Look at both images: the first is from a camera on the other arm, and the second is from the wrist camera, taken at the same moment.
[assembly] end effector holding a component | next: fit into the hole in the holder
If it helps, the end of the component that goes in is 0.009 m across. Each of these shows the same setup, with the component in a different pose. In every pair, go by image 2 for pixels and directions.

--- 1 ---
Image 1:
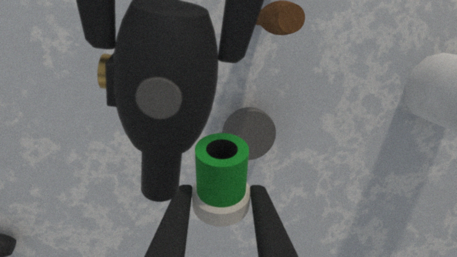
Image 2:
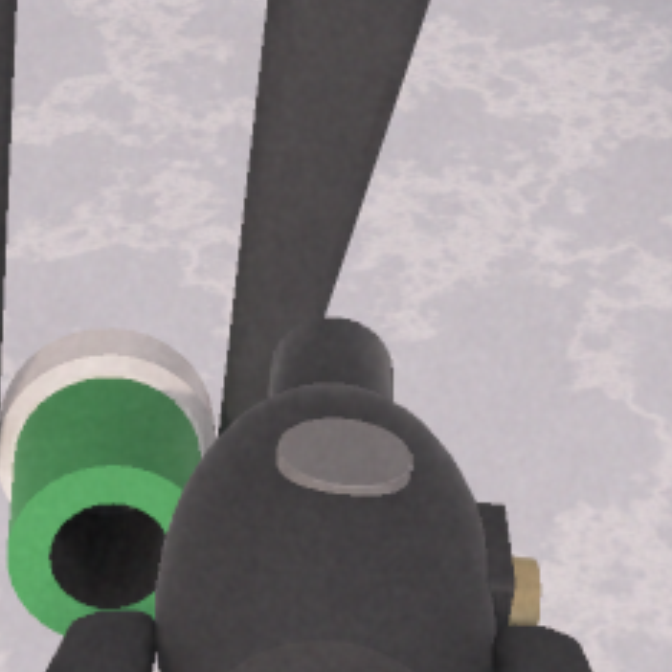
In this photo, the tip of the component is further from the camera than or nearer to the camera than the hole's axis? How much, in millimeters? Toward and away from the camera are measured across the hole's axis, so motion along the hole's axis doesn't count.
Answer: 13.3 mm nearer
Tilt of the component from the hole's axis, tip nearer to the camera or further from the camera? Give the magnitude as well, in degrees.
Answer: 3 deg nearer
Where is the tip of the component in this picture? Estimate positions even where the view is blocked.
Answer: (331, 368)
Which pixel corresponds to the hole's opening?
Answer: (110, 556)
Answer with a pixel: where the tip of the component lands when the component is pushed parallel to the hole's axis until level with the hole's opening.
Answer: (330, 364)

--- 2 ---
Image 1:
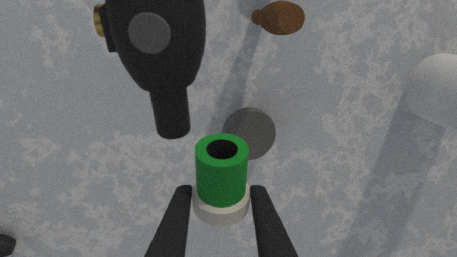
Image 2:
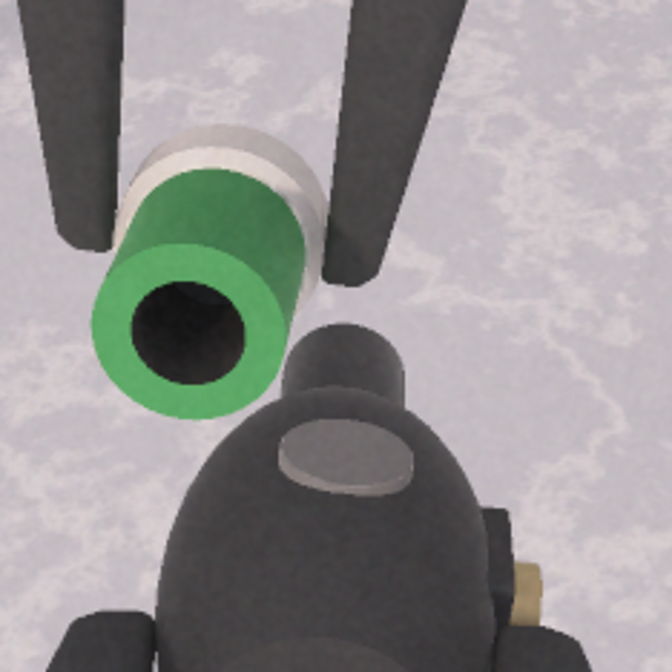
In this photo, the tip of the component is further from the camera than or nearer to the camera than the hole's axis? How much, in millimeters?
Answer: 4.6 mm nearer
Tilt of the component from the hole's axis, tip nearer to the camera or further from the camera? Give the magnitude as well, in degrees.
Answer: 1 deg further
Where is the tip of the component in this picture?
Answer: (344, 375)
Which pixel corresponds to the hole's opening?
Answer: (188, 333)
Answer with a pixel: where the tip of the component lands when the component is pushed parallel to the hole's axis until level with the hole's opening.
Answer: (353, 323)

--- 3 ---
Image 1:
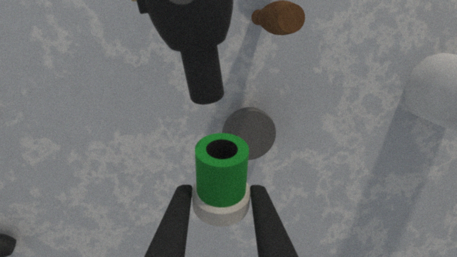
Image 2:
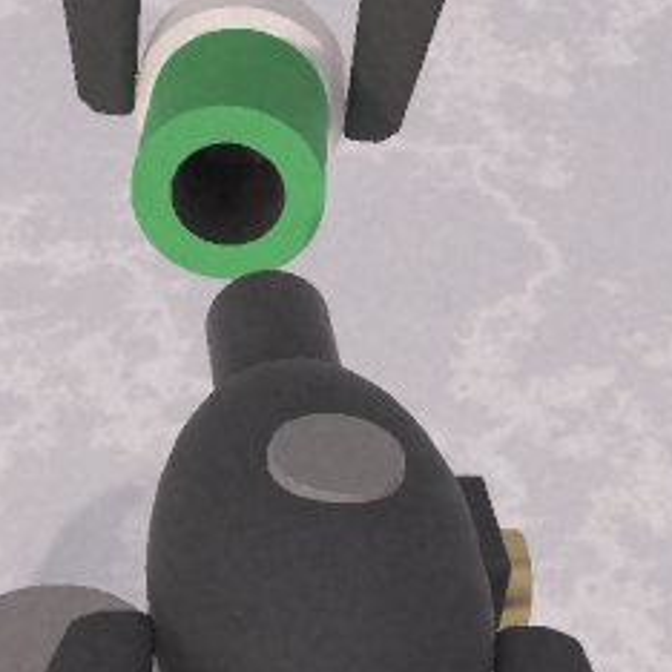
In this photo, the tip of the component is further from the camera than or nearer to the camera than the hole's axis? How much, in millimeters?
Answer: 1.3 mm further
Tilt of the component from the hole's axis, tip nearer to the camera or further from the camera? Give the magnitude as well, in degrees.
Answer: 2 deg nearer
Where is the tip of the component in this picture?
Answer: (266, 319)
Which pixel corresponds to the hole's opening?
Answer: (227, 194)
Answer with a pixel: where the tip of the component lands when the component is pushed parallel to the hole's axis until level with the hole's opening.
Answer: (276, 214)
